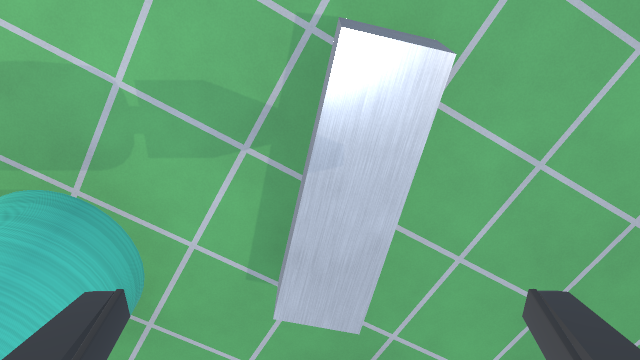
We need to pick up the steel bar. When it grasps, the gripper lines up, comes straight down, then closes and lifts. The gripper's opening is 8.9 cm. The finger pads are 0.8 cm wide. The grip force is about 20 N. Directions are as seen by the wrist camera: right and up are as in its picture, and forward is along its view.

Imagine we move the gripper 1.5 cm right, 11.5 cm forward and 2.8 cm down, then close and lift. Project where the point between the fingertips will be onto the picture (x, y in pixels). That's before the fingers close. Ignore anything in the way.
[354, 296]

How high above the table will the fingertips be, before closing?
1.8 cm

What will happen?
It swings in the fingers, since they grip too far from its center of mass.
